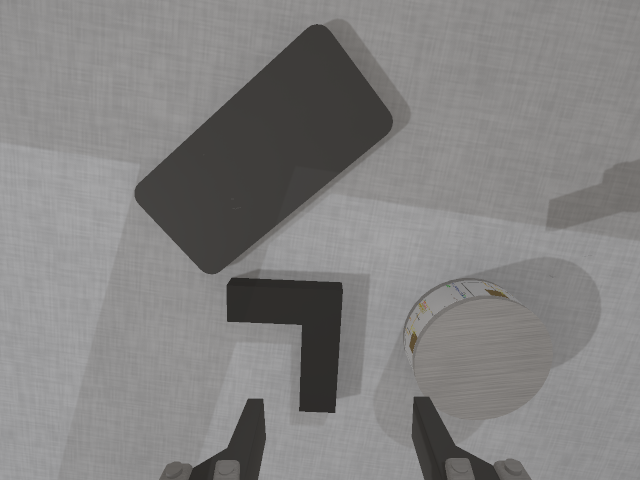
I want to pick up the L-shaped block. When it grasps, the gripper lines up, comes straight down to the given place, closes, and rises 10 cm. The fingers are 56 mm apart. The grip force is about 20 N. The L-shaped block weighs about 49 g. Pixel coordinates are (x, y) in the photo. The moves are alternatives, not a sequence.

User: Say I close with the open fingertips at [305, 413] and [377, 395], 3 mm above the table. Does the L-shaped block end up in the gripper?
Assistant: No

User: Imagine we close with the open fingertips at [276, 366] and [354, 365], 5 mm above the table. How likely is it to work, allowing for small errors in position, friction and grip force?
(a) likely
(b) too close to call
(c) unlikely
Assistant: a

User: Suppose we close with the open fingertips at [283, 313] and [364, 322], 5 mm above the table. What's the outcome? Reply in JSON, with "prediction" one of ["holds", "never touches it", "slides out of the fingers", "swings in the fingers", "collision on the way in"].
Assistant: {"prediction": "collision on the way in"}

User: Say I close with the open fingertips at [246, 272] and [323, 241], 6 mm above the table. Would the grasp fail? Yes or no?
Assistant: Yes

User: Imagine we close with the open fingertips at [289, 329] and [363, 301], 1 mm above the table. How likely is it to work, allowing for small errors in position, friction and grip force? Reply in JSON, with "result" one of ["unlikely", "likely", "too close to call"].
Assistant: {"result": "too close to call"}
